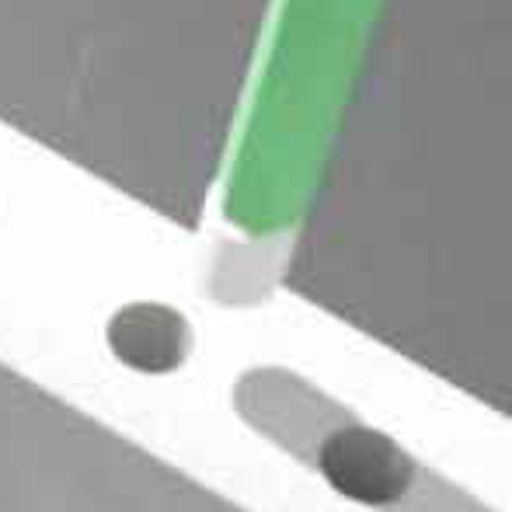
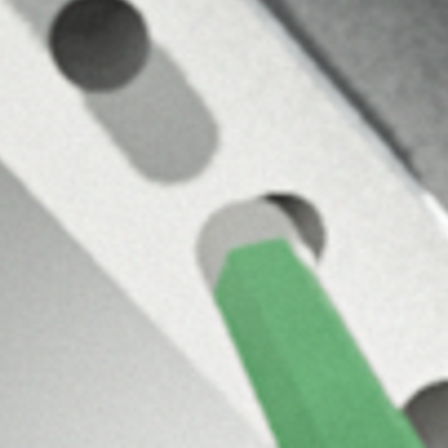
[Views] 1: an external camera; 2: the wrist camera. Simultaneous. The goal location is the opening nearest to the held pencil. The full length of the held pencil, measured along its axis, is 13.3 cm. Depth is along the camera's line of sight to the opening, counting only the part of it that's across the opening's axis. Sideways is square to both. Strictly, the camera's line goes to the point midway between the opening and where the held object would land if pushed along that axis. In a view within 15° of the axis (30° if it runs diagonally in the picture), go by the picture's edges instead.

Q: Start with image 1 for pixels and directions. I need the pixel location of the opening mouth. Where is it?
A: (151, 337)
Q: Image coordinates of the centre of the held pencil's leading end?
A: (233, 279)
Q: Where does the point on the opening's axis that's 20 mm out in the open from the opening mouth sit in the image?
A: (188, 228)
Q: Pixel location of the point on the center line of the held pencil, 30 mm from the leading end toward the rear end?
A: (295, 91)
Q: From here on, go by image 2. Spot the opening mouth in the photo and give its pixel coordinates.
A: (277, 239)
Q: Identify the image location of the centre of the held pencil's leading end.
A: (243, 245)
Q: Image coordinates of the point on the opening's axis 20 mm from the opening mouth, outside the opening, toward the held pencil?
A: (308, 293)
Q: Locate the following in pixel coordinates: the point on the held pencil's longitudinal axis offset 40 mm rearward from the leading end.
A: (316, 386)
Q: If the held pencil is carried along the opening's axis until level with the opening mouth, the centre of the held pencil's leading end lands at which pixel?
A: (225, 210)
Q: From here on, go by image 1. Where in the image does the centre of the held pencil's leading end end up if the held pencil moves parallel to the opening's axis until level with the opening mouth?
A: (205, 352)
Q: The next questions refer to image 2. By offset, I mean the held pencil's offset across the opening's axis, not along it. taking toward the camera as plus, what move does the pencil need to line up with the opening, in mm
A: -5.6 mm
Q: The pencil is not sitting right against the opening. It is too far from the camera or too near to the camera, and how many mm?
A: Too near to the camera, by 5.6 mm.
